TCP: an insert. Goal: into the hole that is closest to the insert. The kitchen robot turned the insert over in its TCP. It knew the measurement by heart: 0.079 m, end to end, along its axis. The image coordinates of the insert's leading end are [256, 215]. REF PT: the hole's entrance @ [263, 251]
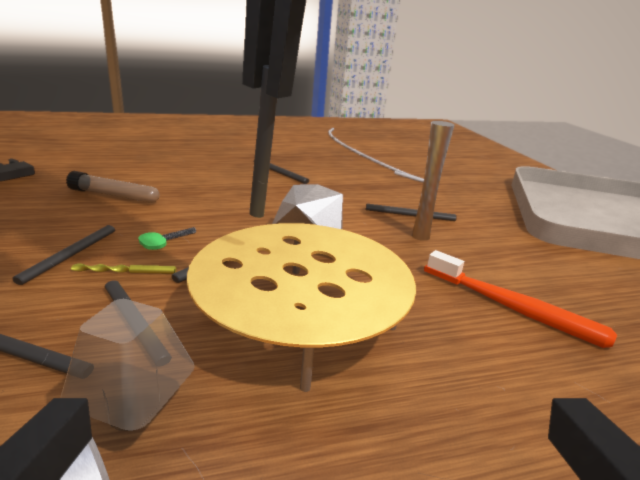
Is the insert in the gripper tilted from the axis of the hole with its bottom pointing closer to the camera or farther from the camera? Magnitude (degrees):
5.8° farther

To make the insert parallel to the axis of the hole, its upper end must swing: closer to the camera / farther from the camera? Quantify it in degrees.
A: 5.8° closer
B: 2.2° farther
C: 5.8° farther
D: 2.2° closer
C

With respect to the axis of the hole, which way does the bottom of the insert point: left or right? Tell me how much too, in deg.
4.3° left

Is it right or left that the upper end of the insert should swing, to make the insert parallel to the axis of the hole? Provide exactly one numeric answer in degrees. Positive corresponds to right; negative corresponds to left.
-4.3

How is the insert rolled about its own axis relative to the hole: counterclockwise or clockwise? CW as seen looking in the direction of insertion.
Counterclockwise

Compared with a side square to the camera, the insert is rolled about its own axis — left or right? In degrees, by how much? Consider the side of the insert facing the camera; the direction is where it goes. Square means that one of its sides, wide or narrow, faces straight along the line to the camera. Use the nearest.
Hard to tell from this view: somewhere between 22.0° left and 9.0° right. A closer look or another angle would help.

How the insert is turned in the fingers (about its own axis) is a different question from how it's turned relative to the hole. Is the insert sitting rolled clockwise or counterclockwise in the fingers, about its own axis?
Counterclockwise

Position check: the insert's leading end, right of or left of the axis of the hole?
Left

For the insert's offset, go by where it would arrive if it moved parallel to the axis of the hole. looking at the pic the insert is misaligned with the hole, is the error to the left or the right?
to the left
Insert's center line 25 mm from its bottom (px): [260, 174]
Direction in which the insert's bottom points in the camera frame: [-0.16, 0.84, 0.53]
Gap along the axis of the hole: 21.8 mm
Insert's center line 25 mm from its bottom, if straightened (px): [257, 171]
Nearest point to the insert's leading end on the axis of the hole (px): [264, 216]
